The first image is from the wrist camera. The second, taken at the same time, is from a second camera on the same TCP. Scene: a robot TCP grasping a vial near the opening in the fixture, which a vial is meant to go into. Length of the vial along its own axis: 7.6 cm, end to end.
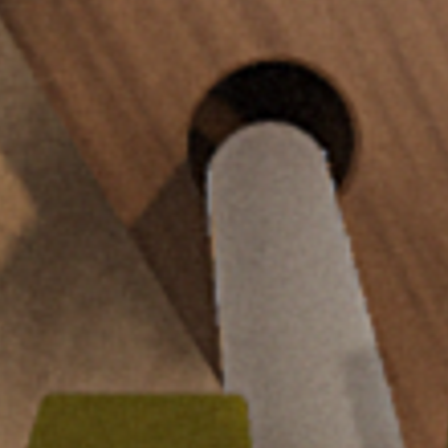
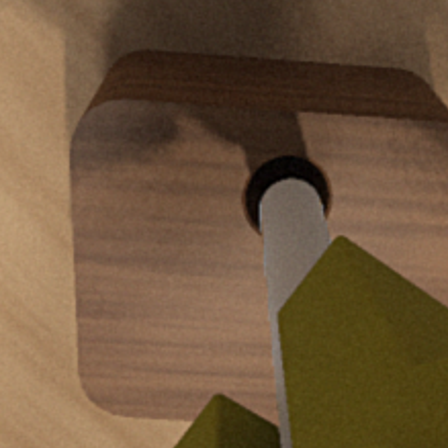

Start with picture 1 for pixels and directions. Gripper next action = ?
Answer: It's lined up and straight, so guide it straight in.
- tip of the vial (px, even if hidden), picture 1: [267, 180]
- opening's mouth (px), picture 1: [270, 148]
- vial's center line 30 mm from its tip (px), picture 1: [299, 363]
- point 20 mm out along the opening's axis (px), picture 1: [292, 253]
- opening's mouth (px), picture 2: [287, 199]
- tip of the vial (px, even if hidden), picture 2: [289, 207]
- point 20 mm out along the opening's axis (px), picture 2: [295, 252]
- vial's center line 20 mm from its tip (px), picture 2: [300, 264]
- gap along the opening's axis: 5.6 mm
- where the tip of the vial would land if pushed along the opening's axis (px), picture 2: [287, 194]
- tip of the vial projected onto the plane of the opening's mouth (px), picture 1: [261, 153]

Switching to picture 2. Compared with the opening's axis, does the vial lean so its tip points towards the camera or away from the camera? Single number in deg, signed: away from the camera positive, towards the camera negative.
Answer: 0
